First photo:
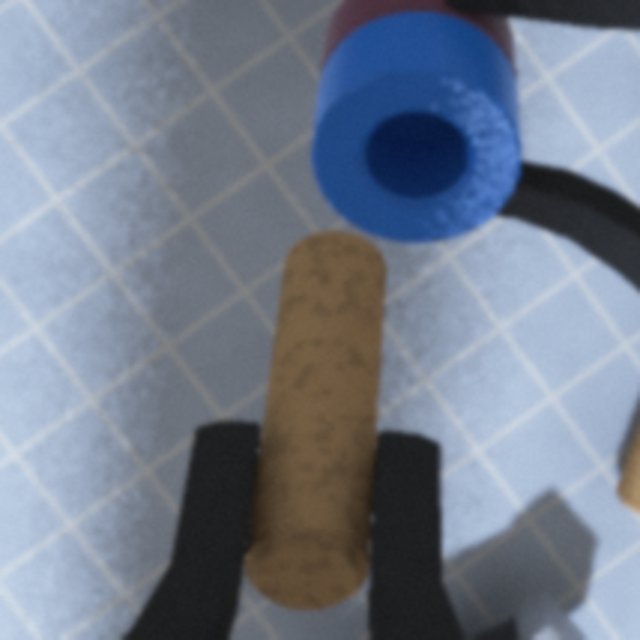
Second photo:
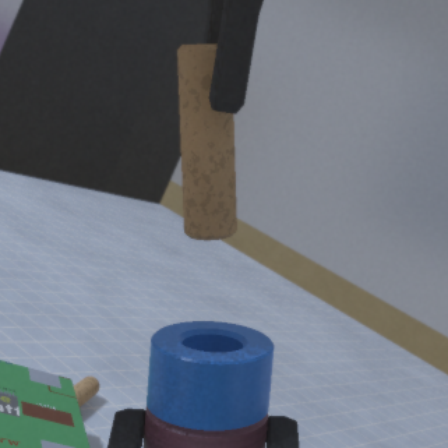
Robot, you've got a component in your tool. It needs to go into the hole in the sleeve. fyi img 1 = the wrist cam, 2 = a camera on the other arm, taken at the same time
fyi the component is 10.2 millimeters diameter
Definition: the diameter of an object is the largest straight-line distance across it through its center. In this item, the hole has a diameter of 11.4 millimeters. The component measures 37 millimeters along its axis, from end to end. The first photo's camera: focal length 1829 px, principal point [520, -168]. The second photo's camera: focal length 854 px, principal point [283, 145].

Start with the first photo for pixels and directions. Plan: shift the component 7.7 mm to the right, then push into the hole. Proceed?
No. Tilt the component's tail end 6° toward the viewer, pivoting on its tip. Then make that move, and push it straight in.
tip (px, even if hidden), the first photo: [335, 262]
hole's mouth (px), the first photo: [416, 160]
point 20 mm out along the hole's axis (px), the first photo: [413, 276]
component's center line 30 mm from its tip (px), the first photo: [311, 511]
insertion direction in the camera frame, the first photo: [-0.03, -0.42, 0.91]
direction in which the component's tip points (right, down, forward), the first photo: [-0.02, -0.51, 0.86]
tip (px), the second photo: [210, 235]
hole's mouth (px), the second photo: [213, 339]
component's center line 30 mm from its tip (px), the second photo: [205, 79]
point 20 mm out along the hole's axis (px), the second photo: [221, 234]
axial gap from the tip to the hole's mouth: 18.2 mm
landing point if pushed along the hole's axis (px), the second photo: [203, 326]
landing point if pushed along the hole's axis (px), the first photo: [345, 157]
